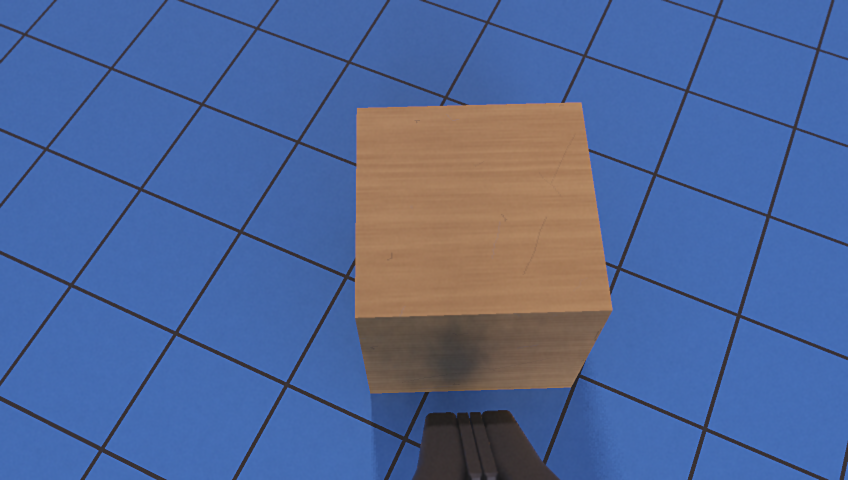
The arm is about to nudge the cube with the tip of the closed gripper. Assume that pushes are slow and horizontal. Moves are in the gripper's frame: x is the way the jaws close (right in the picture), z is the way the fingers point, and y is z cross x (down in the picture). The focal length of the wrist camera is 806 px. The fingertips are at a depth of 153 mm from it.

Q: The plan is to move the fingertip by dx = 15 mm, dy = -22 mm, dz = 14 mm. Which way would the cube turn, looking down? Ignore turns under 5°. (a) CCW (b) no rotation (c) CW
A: a

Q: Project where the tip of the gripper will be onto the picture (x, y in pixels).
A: [532, 331]

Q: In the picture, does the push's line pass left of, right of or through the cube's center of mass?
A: Right of it

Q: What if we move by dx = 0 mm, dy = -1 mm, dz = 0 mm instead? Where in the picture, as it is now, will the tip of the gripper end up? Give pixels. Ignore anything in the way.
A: [469, 457]
